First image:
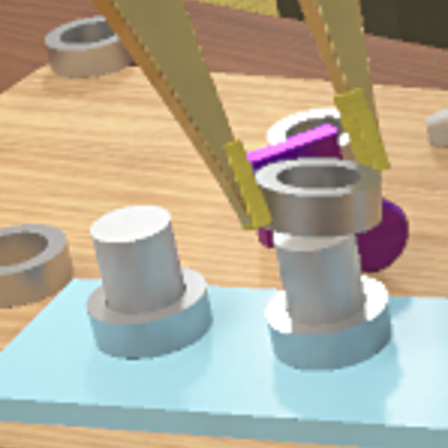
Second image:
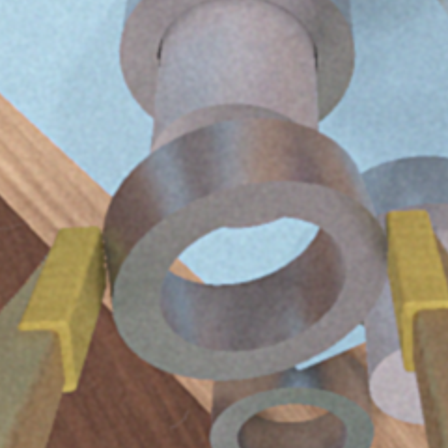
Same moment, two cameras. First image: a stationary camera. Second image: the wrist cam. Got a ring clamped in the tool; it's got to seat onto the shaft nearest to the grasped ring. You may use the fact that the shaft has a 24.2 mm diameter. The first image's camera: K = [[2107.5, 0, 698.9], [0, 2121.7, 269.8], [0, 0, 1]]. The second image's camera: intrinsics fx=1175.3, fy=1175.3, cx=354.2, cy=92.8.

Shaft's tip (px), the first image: [313, 232]
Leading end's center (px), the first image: [318, 217]
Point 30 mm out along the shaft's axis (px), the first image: [297, 141]
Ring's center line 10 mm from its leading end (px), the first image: [318, 185]
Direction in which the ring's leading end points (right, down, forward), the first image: [-0.06, 0.94, 0.33]
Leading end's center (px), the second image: [237, 221]
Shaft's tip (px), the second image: [235, 168]
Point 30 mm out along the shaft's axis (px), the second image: [231, 338]
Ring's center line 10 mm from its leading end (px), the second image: [250, 272]
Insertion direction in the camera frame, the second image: [-0.06, -0.64, 0.77]
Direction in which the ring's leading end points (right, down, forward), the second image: [-0.26, -0.60, 0.75]
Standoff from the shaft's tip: 6.1 mm
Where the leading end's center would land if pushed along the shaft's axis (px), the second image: [237, 190]
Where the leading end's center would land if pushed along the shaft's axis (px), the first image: [322, 236]
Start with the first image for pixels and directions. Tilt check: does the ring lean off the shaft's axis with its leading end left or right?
Left
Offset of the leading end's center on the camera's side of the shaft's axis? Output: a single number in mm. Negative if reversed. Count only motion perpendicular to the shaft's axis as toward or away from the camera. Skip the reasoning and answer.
3.5
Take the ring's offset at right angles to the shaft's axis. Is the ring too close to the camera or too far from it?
Too close
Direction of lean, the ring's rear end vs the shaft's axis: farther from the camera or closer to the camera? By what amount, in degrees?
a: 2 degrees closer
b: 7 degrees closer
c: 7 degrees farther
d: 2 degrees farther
c
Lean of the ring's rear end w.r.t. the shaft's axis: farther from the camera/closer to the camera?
Farther
